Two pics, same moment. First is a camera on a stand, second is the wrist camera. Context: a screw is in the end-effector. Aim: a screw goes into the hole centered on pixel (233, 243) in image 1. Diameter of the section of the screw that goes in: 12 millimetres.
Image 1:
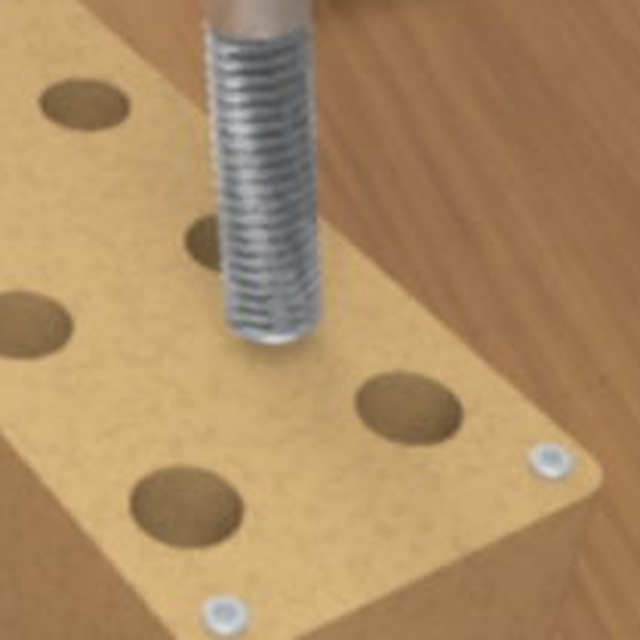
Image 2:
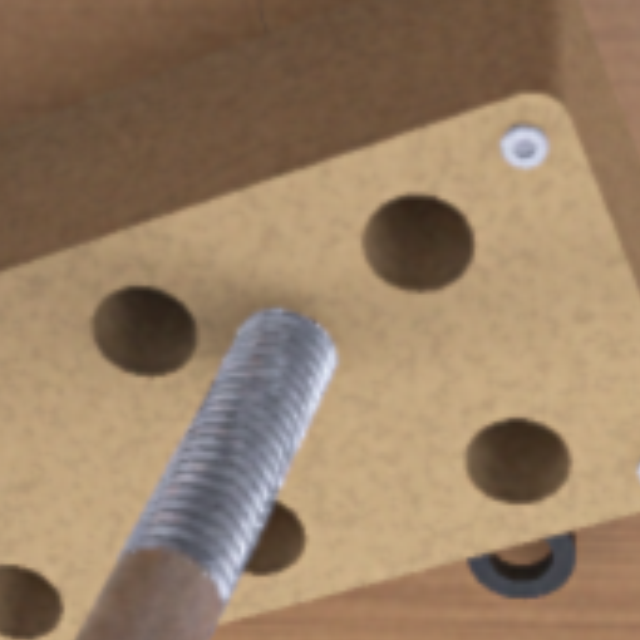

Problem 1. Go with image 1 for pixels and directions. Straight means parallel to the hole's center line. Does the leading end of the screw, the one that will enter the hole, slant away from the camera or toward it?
toward
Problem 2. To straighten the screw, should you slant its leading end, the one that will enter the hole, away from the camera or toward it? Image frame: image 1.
away
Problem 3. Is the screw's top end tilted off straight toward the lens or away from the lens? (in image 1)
Away from the lens, 9 degrees.
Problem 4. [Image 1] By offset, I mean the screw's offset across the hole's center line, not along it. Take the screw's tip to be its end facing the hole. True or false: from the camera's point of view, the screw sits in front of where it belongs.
True
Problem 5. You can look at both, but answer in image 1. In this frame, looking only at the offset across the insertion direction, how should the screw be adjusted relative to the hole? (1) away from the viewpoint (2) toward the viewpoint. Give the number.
1
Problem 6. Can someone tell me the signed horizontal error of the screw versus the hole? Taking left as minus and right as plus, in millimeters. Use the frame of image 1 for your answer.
+6.1 mm
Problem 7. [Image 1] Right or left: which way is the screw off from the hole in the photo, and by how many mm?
Right, 6.1 mm
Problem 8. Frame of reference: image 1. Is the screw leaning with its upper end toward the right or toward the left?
Its upper end is leaning toward the left.
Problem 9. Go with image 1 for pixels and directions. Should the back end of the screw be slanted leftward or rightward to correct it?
It should be slanted rightward.
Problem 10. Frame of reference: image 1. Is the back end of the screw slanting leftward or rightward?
It slants leftward.
